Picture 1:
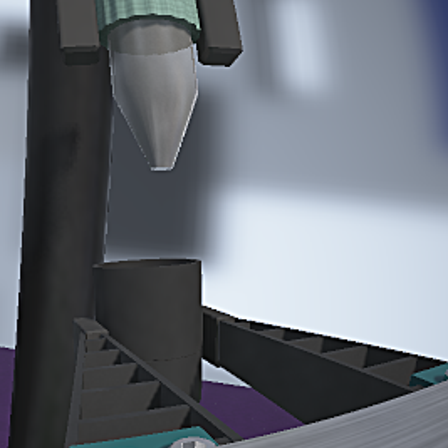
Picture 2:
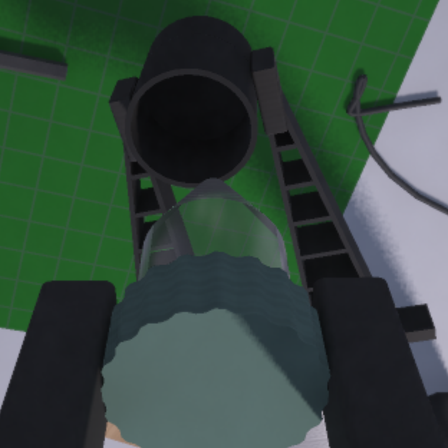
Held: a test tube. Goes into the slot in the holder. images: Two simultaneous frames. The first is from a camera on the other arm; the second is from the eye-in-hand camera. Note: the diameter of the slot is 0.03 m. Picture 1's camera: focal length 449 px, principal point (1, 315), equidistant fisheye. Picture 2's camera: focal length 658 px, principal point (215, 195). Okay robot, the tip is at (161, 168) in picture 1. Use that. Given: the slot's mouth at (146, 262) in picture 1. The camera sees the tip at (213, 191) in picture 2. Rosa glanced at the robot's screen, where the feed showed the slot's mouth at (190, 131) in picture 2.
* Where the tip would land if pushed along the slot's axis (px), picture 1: (168, 261)
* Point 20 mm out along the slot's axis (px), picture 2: (184, 171)
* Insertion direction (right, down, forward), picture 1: [0.09, 0.98, 0.17]
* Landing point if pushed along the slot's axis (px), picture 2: (218, 132)
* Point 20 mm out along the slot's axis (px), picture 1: (141, 196)
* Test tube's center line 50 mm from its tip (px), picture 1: (146, 18)
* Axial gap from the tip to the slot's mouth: 27.9 mm

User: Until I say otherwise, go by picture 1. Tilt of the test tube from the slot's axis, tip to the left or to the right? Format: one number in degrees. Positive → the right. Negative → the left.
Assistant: -3

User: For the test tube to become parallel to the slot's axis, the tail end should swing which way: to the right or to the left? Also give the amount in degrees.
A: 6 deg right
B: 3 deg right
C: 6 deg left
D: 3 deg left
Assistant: D
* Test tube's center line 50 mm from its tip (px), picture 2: (215, 367)
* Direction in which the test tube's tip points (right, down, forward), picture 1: [0.04, 0.98, 0.18]
